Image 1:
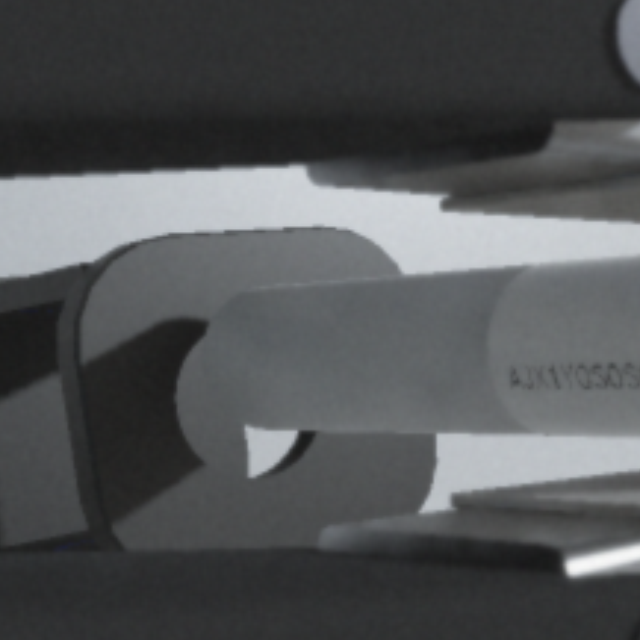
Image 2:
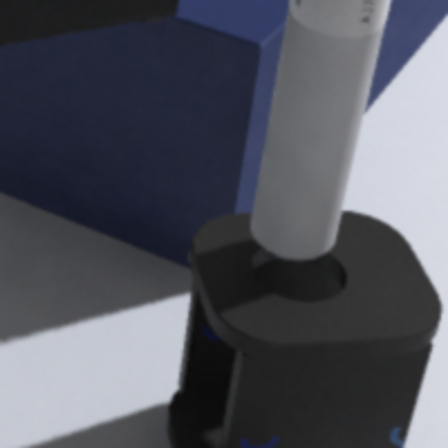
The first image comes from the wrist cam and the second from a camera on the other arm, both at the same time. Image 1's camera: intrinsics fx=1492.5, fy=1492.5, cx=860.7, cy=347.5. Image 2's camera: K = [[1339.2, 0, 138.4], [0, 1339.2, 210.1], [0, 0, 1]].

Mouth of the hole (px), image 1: (252, 399)
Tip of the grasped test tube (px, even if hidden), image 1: (264, 358)
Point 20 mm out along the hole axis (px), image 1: (374, 385)
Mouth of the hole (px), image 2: (299, 271)
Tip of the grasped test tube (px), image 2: (292, 235)
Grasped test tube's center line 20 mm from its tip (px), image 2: (312, 136)
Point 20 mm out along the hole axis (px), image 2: (319, 169)
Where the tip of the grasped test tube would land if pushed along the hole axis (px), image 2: (287, 256)
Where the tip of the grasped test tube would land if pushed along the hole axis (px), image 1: (238, 362)

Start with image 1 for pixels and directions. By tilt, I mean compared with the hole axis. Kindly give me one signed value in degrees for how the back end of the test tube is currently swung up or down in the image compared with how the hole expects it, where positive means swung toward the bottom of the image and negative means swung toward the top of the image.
+4°

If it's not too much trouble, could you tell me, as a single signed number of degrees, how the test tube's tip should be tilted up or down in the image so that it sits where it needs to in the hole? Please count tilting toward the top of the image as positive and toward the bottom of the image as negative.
-4°

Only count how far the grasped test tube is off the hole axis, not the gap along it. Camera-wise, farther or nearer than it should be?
Nearer

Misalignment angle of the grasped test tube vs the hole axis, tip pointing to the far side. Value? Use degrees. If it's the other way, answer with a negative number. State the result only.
+1

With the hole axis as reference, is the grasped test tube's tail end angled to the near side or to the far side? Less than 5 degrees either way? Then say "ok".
ok

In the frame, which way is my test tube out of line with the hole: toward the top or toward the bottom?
top

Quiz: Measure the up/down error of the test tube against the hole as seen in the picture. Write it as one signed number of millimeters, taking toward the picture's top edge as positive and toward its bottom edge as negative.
+3.9 mm
